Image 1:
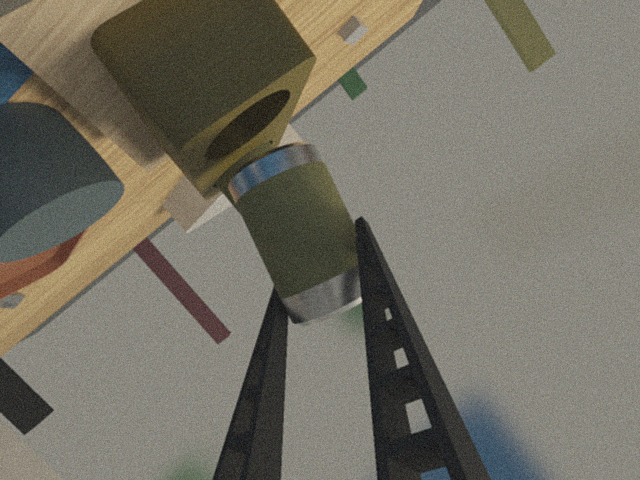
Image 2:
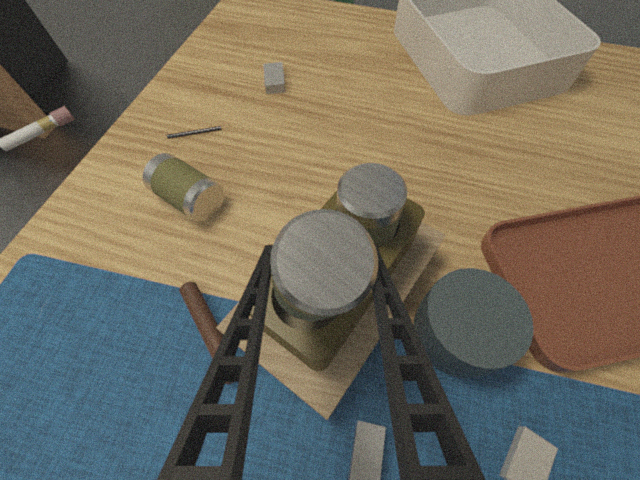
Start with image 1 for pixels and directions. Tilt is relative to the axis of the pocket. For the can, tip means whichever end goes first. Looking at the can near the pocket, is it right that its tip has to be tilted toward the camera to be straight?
Yes
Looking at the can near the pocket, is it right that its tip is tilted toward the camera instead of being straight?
No
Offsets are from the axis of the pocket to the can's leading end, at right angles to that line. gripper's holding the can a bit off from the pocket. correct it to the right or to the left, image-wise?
to the right
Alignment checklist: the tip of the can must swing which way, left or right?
left
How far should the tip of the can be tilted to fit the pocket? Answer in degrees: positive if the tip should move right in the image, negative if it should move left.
-13°
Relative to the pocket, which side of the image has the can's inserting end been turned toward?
Right
